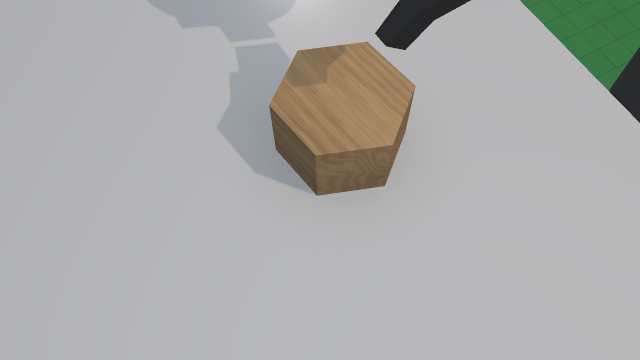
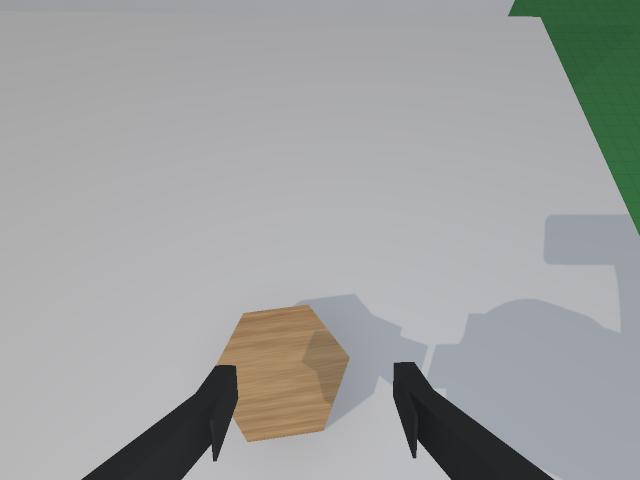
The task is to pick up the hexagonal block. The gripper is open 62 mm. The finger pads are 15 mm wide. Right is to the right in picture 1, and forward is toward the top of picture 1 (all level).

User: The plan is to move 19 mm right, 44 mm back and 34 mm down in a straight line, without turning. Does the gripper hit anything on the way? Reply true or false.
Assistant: false
